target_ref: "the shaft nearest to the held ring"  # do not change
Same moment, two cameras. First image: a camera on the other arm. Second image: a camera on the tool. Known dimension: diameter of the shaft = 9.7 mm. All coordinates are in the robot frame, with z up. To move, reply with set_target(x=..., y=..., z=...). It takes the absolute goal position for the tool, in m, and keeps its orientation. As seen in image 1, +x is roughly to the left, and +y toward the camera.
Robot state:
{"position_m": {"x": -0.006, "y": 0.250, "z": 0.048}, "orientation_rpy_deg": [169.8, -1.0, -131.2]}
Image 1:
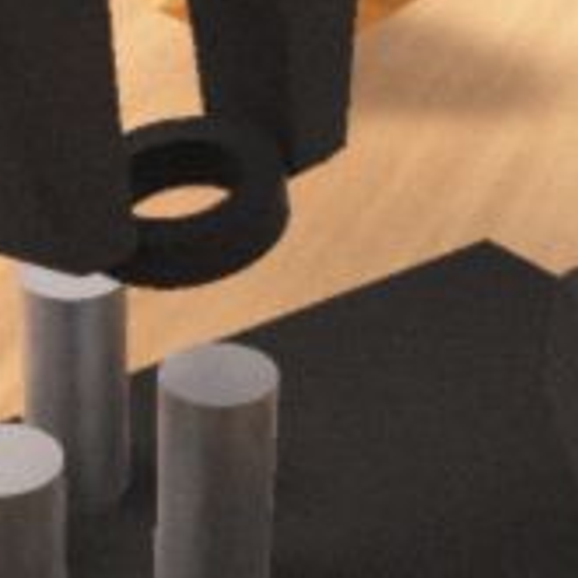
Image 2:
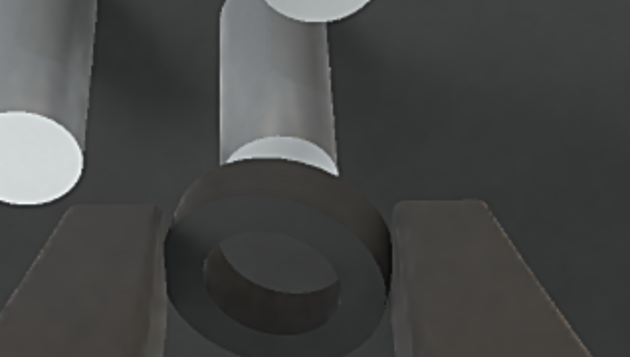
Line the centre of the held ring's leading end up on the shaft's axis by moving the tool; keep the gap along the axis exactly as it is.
set_target(x=-0.009, y=0.253, z=0.048)
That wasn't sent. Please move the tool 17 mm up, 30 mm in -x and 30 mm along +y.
set_target(x=-0.036, y=0.280, z=0.065)
